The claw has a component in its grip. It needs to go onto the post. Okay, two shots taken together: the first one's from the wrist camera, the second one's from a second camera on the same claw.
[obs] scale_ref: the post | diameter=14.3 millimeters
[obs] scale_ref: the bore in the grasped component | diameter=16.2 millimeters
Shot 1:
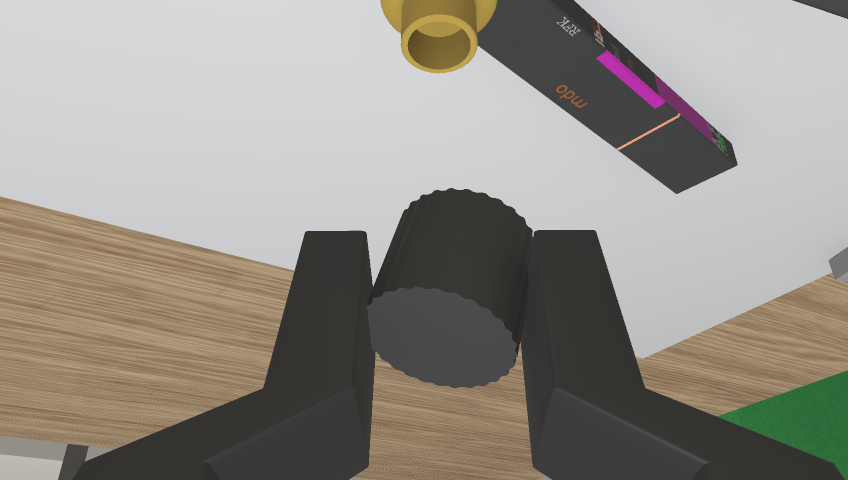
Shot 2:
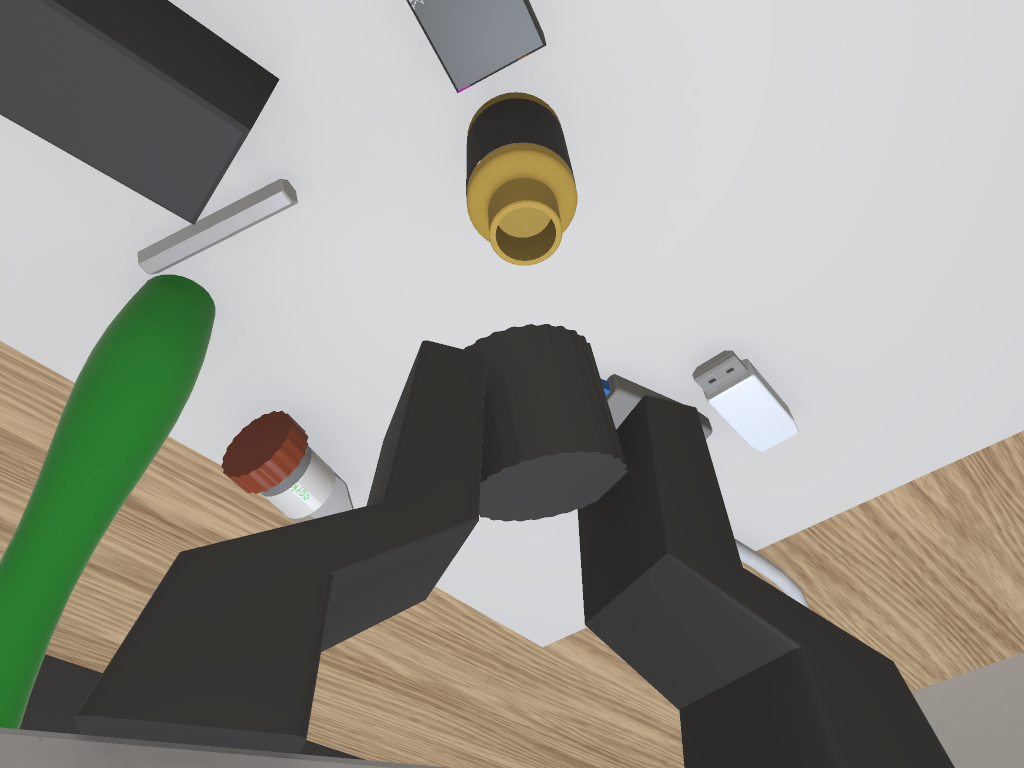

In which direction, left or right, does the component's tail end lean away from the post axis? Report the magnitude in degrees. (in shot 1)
Left, 13°

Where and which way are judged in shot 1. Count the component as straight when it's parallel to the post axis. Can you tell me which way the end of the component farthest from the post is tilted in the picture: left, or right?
Left

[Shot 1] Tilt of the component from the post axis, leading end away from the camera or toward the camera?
Away

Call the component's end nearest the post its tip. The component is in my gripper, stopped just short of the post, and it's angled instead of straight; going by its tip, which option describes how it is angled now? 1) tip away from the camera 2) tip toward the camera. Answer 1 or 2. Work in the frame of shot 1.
1

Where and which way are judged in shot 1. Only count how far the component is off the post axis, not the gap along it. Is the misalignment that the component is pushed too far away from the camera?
Yes

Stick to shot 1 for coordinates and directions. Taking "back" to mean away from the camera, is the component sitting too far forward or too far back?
too far back
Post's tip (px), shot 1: (439, 46)
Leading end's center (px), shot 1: (466, 242)
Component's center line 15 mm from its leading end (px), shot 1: (444, 316)
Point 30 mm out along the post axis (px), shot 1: (440, 175)
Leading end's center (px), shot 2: (519, 368)
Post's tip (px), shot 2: (525, 234)
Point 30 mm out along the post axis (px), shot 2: (536, 329)
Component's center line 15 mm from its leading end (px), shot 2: (541, 459)
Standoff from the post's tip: 42.3 mm
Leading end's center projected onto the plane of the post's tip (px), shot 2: (508, 224)
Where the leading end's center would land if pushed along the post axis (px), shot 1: (460, 50)

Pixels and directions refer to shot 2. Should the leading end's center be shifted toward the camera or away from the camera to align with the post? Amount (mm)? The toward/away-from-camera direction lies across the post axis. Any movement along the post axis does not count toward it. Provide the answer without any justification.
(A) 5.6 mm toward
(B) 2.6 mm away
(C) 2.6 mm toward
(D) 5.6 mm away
B

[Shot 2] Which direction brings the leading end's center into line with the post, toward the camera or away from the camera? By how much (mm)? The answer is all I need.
Away, 2.6 mm
